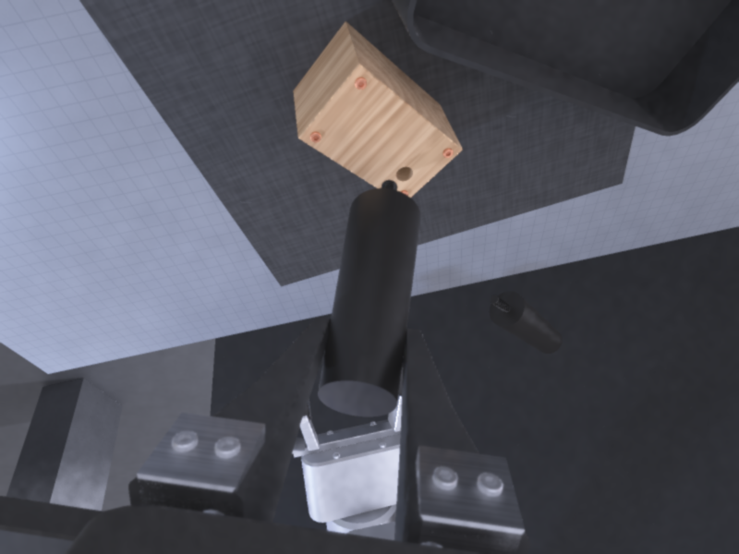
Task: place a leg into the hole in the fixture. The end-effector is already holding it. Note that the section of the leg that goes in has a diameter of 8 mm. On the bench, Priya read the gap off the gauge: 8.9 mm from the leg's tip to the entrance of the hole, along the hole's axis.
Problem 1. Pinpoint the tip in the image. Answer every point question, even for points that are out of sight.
(389, 185)
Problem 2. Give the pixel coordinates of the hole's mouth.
(404, 174)
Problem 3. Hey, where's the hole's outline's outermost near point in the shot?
(402, 167)
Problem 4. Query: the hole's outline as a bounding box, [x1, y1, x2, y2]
[396, 166, 413, 181]
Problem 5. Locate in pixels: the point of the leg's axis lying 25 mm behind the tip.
(384, 220)
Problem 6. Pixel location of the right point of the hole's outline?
(412, 171)
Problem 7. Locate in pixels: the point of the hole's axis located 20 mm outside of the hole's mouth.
(413, 199)
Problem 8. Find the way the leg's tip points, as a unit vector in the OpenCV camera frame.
[0.12, -0.76, 0.64]
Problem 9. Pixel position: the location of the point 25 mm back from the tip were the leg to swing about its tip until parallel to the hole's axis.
(400, 220)
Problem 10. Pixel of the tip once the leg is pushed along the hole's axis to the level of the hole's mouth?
(386, 174)
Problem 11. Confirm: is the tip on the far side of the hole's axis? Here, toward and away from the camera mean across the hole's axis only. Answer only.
no
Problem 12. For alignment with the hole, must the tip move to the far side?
yes
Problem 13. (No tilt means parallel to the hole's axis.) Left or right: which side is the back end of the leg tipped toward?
Left
